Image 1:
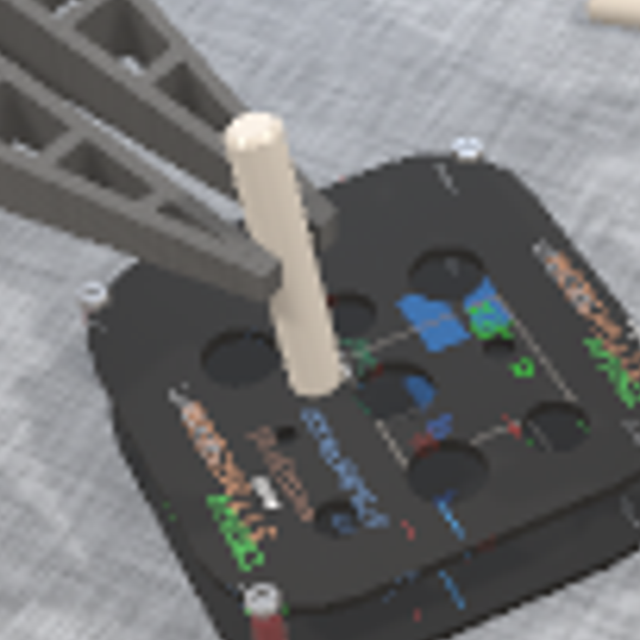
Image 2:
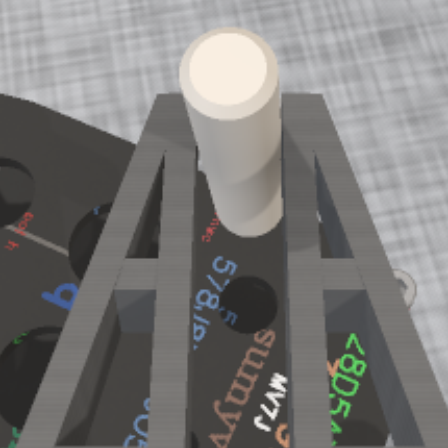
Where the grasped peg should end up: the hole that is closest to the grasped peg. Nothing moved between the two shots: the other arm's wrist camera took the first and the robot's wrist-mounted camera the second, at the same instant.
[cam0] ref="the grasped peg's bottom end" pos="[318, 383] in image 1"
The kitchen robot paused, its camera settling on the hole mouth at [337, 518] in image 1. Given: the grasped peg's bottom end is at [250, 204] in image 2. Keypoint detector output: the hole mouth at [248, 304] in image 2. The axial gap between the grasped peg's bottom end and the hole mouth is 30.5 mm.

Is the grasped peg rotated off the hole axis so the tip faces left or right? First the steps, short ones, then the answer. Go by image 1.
Tip at [318, 383]
30 mm back along its center line: [270, 198]
If it were straight, that would be at [295, 219]
The difference has a component of 21.6 px left
At about 7.75 px/mm, that's 21.6 / 7.75 = 2.8 mm
Its rear end leans asin(2.8 / 30) = 5° that way, so its tip points right
Final answer: right

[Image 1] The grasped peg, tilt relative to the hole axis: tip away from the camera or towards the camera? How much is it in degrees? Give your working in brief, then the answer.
Tip at [318, 383]
30 mm back along its center line: [270, 198]
If it were straight, that would be at [295, 219]
The difference has a component of 28.1 px away from the camera
At about 5.41 px/mm, that's 28.1 / 5.41 = 5.2 mm
Its rear end leans asin(5.2 / 30) = 10° that way, so its tip points towards the camera
Final answer: 10 deg towards
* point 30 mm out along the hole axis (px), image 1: [318, 386]
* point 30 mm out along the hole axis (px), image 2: [249, 206]
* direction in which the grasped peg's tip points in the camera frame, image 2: [0.05, 0.42, 0.91]
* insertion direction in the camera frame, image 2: [0.00, 0.58, 0.81]
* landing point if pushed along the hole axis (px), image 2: [248, 304]
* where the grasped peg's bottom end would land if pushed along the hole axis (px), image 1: [337, 518]
